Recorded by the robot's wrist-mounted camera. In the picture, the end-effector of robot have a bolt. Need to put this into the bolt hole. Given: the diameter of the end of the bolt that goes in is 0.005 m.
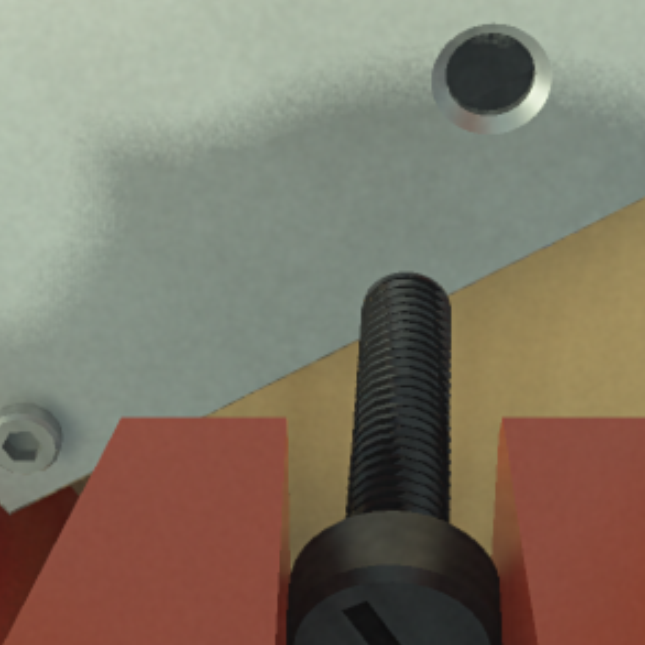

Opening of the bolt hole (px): [491, 80]
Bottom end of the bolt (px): [406, 307]
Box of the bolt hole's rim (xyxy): [446, 38, 536, 120]
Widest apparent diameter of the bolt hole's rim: 91 px
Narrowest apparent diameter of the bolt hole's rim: 82 px
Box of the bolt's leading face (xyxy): [362, 270, 451, 343]
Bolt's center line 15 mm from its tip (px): [399, 485]
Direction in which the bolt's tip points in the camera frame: [0.05, -0.60, 0.80]
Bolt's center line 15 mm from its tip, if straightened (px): [416, 472]
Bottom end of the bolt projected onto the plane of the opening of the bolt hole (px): [396, 138]
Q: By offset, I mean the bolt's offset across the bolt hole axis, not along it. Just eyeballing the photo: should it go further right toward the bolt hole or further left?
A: It should go further right.
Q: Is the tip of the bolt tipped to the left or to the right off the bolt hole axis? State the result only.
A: Right
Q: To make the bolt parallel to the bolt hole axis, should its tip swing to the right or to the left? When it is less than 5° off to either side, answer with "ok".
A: ok
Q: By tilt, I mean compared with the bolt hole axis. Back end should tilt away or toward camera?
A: toward
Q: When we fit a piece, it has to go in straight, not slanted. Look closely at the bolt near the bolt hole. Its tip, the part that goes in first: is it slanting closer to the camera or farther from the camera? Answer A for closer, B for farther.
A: A
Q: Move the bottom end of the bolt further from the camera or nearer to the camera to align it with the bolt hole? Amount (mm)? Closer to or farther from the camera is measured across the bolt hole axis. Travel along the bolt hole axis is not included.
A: Nearer, 3.2 mm
